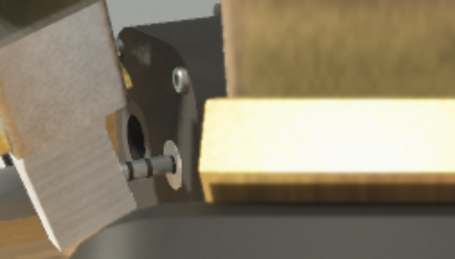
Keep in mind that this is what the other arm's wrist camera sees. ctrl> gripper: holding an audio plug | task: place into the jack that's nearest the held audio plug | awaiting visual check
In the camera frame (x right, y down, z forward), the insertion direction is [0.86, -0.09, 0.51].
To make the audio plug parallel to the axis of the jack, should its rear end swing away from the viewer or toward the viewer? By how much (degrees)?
0°

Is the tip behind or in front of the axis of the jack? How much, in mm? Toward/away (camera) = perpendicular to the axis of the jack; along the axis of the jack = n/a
0 mm
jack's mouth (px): (172, 164)
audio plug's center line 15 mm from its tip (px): (91, 178)
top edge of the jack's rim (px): (171, 154)
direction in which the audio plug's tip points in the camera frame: [0.86, -0.09, 0.51]

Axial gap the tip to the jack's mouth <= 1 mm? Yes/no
yes
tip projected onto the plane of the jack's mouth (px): (171, 163)
